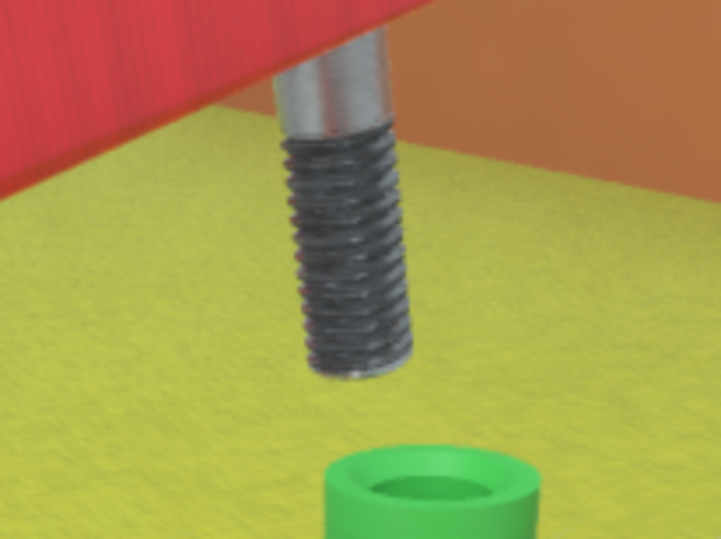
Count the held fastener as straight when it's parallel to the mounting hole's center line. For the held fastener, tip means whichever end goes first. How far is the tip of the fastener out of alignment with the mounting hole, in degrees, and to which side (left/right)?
7 degrees, right
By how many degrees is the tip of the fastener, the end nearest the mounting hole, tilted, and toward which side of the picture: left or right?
7° to the right
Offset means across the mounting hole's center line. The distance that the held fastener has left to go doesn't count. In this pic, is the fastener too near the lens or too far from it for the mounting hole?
Too far
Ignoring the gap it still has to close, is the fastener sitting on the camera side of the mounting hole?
No
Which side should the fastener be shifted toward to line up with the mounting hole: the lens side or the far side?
the lens side
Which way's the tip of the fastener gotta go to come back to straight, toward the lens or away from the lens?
Toward
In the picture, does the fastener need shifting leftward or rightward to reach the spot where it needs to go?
It needs shifting rightward.
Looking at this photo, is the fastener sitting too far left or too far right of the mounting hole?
It's sitting too far left.
